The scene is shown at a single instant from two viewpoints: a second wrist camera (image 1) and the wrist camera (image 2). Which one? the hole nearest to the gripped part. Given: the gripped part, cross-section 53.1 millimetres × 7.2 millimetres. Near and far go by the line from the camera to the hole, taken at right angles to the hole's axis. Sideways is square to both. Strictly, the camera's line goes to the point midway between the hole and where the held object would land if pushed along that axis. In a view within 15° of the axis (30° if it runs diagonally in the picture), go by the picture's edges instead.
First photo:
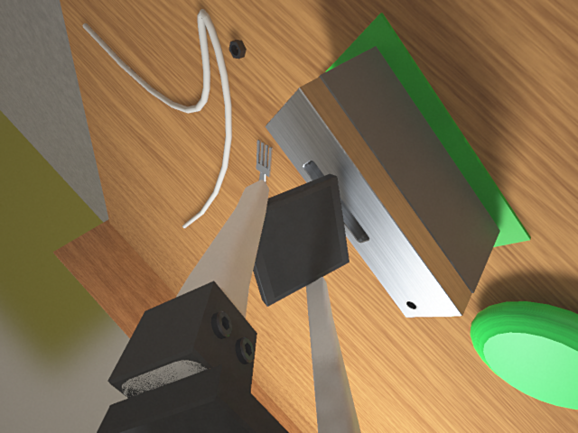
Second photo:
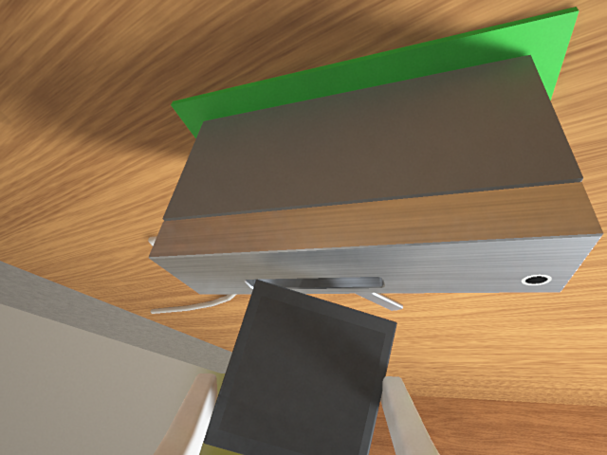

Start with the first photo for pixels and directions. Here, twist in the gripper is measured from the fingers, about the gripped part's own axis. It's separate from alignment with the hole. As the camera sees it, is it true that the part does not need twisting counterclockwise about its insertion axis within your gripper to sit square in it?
No

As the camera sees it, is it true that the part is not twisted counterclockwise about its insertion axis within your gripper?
Yes

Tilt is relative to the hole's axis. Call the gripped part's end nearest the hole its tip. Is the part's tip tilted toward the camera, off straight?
Yes.

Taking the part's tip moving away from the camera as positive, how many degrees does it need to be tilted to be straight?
10°

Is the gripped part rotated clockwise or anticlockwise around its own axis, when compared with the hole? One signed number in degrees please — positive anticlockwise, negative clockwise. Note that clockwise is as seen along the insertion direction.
-28

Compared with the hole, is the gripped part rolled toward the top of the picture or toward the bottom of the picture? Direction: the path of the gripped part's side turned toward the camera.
Down

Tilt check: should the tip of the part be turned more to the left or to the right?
left

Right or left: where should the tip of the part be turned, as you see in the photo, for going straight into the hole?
left

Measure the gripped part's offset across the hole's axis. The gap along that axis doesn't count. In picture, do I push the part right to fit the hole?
No

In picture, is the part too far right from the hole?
Yes
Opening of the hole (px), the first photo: (336, 202)
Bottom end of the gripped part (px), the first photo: (340, 220)
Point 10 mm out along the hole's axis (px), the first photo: (326, 212)
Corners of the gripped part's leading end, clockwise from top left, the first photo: (329, 173), (337, 175), (350, 263), (342, 258)
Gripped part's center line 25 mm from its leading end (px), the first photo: (301, 238)
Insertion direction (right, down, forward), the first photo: [0.62, -0.54, 0.57]
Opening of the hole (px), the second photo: (311, 283)
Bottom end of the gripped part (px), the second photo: (326, 300)
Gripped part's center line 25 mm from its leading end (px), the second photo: (306, 371)
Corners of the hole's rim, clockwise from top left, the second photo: (243, 280), (381, 277), (384, 287), (253, 289)
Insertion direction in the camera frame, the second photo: [0.12, -0.84, 0.53]
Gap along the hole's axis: 8 mm
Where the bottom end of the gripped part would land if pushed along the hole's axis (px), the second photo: (328, 279)
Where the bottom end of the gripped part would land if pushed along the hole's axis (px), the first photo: (347, 212)
